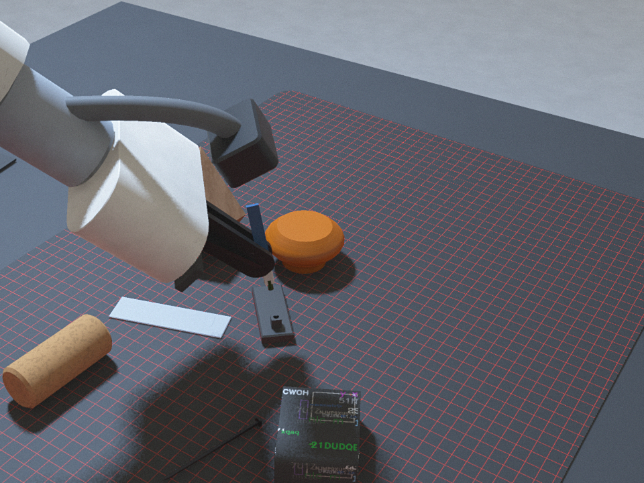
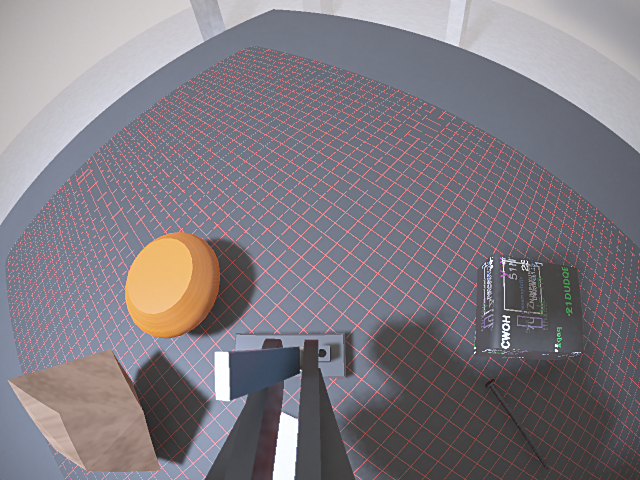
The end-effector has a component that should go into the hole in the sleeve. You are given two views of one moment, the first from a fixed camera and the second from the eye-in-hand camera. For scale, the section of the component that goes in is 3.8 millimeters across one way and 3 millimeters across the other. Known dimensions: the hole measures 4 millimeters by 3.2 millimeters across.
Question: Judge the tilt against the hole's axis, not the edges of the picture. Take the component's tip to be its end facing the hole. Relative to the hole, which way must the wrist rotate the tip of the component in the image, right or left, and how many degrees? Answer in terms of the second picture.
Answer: Left, 7 degrees
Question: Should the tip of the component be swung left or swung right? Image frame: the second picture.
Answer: It should be swung left.
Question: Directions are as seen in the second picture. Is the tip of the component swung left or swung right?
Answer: It's swung right.
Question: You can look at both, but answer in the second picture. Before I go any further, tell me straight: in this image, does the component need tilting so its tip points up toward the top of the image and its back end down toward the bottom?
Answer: No
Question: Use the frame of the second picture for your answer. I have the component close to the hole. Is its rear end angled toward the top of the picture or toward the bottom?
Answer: Bottom
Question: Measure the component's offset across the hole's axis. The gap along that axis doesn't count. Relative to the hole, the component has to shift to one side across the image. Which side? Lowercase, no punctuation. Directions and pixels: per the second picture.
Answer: right
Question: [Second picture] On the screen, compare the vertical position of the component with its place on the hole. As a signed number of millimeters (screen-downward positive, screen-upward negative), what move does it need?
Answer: -3.4 mm
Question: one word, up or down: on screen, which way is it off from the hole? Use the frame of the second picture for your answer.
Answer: down
